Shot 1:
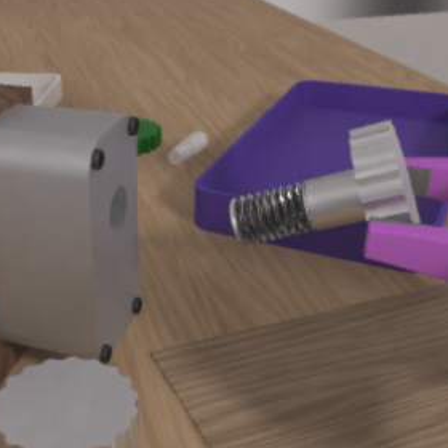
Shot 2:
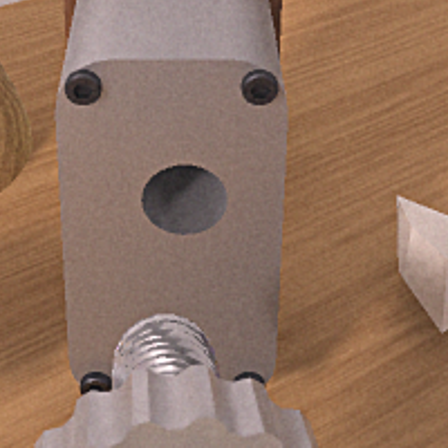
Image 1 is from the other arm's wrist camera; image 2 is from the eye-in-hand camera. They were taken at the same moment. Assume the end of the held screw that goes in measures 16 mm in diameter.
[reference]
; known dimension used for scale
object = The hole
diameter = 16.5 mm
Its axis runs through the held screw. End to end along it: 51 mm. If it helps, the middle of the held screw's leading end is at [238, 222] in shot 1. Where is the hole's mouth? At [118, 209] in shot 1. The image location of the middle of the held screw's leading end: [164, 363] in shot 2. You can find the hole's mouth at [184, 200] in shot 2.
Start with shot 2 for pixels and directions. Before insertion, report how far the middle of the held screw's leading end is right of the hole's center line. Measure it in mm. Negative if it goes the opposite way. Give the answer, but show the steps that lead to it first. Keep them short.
Tip at [164, 363], hole at [184, 200]
Gap along the axis ≈ 42.1 mm
Pushed straight in, it lands at [167, 185]
Its miss has a component of 17.4 px left
Scale that way ≈ 5.24 px/mm
Offset = 17.4 / 5.24 = 3.3 mm
So: -3.3
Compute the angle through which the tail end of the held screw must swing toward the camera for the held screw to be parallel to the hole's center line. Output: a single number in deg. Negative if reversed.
-21
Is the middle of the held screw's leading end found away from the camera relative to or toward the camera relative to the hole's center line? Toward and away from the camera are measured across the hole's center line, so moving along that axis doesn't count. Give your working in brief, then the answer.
Shot 2: tip at [164, 363], hole at [184, 200]
Shot 1: tip at [238, 222], hole at [118, 209]
Let g be the gap along the axis, d the offset away from shot 2's camera, and s the offset to the right in shot 2
s ≈ -3.3 mm
In shot 2 it looks 23.7 mm out along the axis: 0.63 g + 0.78 d + 0.01 s = 23.7
In shot 1 it looks 38.2 mm out along the axis: 0.94 g + 0.15 d + 0.3 s = 38.2
Solving: g = 42.3 mm, d = -3.7 mm
So: Toward
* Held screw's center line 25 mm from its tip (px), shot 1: [316, 204]
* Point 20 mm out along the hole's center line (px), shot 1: [174, 217]
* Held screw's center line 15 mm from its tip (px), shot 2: [168, 415]
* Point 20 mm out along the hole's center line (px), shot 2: [185, 275]
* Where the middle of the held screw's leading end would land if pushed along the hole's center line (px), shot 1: [114, 204]
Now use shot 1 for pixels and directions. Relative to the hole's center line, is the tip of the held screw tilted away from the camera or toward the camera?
Away
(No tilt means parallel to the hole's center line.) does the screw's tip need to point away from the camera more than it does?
no
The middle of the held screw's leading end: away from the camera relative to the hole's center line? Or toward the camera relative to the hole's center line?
Toward
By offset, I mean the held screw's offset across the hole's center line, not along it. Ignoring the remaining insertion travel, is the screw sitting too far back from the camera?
No.
